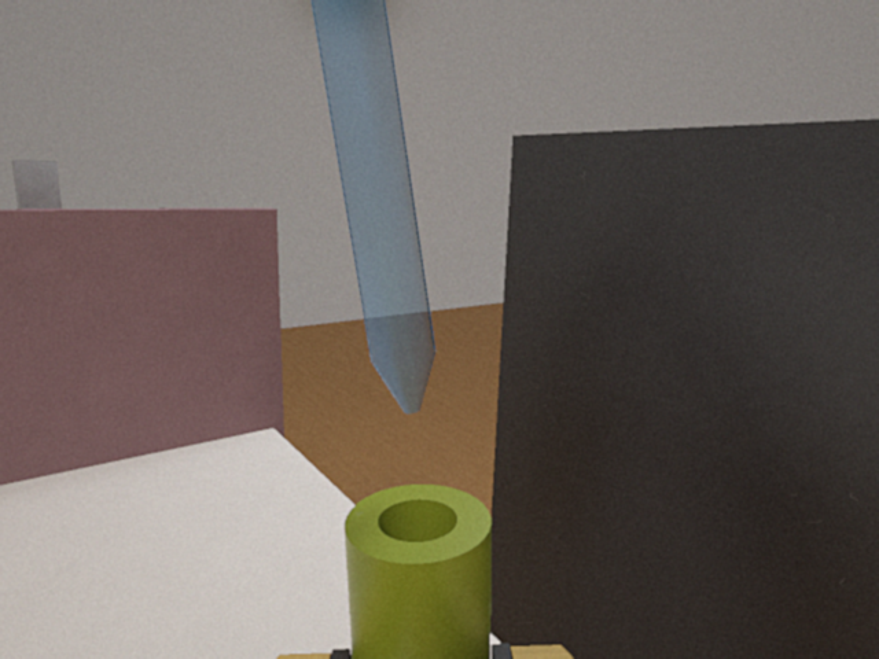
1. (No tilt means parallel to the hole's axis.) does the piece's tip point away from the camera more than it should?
no
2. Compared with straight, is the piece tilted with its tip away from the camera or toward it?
It's tilted with its tip toward the camera.
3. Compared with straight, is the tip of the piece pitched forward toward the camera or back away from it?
The tip is pitched forward toward the camera.
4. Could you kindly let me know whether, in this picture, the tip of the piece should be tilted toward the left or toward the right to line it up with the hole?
The tip should be tilted toward the left.
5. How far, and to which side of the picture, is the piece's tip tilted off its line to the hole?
7° to the right
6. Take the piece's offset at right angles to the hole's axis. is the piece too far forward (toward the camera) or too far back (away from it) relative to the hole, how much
too far back, 12.2 mm
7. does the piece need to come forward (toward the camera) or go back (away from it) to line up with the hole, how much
forward, 12.2 mm
